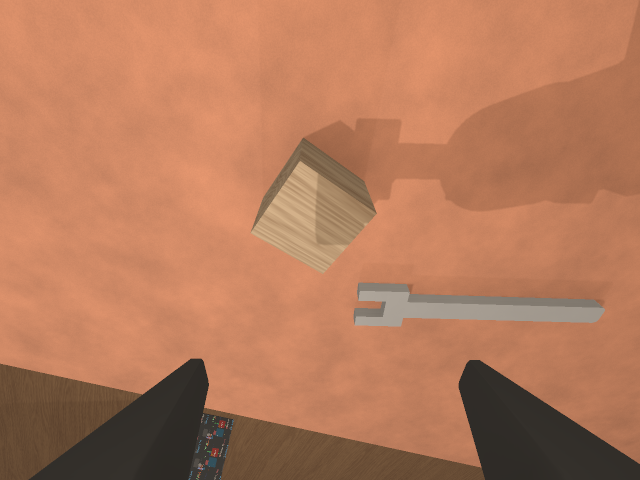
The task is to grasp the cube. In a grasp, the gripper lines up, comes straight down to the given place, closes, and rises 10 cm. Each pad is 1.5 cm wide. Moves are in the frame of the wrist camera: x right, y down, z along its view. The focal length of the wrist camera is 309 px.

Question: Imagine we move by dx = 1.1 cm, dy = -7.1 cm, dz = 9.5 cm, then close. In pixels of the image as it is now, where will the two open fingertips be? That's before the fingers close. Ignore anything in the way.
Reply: (273, 208) and (415, 211)

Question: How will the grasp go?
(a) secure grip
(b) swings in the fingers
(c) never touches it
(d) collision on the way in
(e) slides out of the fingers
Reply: d

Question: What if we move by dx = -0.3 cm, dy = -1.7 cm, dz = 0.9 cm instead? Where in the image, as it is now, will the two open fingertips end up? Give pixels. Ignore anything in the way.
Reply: (207, 320) and (445, 322)

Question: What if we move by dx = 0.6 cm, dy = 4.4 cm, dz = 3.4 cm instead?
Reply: (244, 432) and (443, 432)
